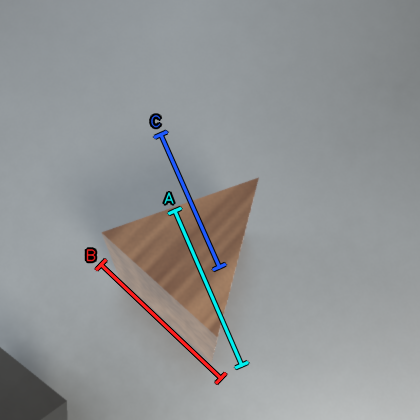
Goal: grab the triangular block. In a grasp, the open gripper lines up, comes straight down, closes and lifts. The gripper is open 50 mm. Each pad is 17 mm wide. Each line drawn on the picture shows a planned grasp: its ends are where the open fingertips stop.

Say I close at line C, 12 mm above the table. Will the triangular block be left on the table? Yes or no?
Yes
